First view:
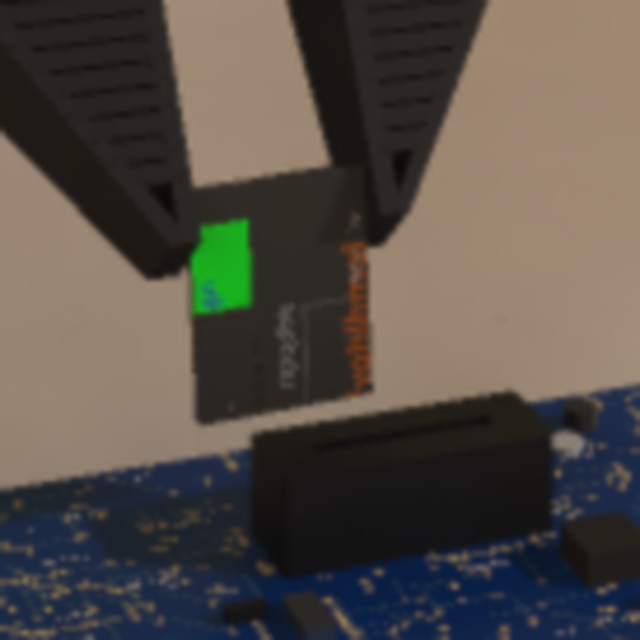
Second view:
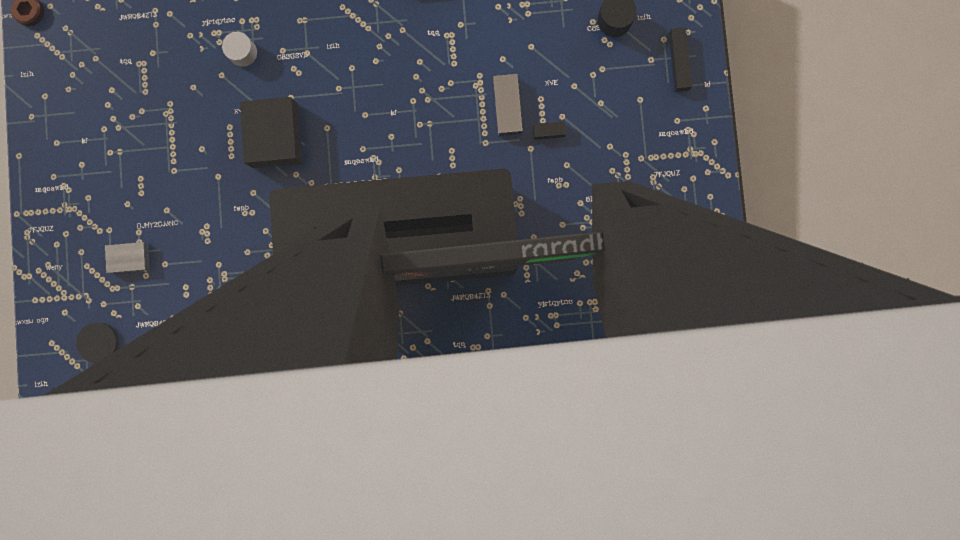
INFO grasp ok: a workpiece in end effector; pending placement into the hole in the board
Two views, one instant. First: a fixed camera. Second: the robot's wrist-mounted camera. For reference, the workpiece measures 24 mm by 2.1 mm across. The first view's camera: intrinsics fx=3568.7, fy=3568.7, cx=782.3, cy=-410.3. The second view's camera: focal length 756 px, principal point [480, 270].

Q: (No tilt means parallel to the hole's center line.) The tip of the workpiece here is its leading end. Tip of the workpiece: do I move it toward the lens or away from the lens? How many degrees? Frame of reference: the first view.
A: Away from the lens, 2°
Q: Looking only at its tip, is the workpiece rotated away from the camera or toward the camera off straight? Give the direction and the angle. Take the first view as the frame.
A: Toward the camera, 2°
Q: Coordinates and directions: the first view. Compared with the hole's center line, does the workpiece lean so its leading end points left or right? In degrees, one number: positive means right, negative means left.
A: +2
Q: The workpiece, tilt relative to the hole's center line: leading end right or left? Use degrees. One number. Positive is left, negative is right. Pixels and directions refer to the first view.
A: -2
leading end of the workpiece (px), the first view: [284, 408]
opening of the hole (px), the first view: [403, 433]
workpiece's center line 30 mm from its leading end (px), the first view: [275, 190]
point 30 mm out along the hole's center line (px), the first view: [403, 219]
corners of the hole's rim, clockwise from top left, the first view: [311, 444], [486, 415], [493, 423], [317, 452]
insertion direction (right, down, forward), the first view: [-0.02, 0.98, 0.18]
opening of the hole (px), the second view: [393, 229]
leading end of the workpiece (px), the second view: [488, 261]
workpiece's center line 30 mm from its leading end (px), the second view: [492, 253]
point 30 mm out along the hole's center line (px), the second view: [356, 198]
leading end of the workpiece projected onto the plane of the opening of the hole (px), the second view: [488, 263]
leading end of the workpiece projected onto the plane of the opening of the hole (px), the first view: [284, 431]
